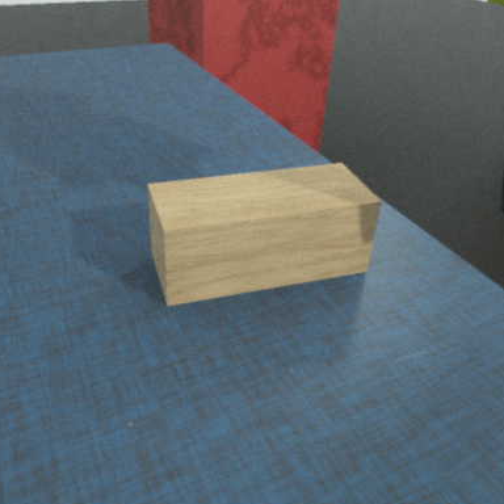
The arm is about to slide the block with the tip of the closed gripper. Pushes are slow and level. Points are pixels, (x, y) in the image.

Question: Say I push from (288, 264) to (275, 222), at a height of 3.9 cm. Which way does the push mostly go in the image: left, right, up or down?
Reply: up

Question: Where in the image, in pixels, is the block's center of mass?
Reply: (260, 229)

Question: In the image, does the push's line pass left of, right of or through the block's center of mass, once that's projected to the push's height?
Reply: Right of it

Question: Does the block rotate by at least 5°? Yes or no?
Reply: Yes
